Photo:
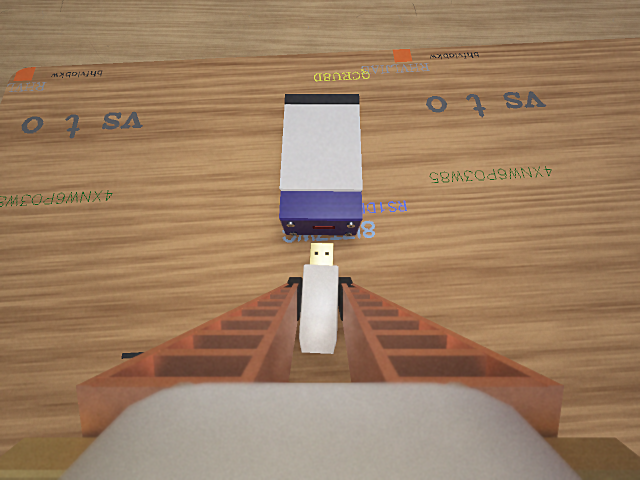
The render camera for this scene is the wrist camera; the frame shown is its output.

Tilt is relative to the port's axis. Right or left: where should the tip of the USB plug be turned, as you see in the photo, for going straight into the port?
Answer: left
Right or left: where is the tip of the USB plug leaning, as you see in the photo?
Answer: right
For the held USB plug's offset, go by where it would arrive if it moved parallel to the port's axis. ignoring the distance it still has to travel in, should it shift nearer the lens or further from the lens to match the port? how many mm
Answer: further from the lens, 5.2 mm
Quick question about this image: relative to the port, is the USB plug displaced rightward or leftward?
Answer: It's displaced leftward.
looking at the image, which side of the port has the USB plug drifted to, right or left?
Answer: left
